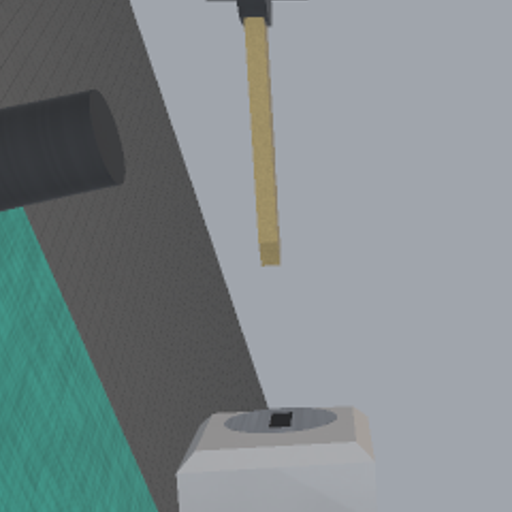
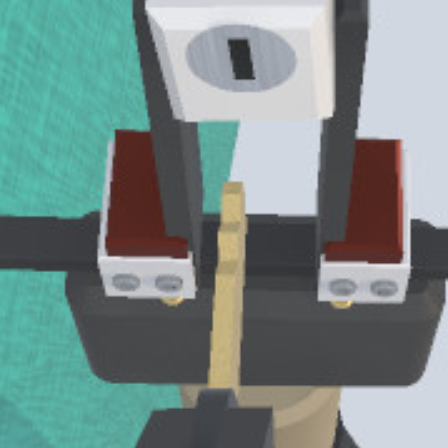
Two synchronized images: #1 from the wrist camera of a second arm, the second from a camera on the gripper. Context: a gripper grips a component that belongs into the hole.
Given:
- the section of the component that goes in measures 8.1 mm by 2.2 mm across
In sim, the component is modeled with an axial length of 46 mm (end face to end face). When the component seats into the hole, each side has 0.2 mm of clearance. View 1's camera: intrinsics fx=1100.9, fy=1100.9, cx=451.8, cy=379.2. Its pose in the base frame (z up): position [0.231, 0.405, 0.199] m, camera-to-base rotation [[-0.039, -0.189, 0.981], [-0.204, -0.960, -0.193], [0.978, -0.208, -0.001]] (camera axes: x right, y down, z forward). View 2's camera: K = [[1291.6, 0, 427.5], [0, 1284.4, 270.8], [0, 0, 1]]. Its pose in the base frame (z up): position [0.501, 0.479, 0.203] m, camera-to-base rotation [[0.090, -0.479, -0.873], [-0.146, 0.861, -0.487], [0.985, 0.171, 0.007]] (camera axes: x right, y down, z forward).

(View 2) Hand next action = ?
It's lined up and straight, so guide it straight in.
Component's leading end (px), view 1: x=271, y=265
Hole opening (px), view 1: x=281, y=419
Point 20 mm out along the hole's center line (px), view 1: x=271, y=260
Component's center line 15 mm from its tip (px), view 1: x=263, y=139
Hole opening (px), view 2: x=241, y=59
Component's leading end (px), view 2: x=234, y=187
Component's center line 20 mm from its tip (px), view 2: x=226, y=335
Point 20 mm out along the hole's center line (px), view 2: x=234, y=190
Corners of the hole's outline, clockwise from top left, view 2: x=226, y=38, x=248, y=38, x=255, y=79, x=234, y=79
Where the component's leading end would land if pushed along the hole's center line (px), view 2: x=241, y=59
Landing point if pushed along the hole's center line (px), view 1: x=281, y=419
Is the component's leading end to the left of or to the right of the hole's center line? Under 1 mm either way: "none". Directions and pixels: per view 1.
none
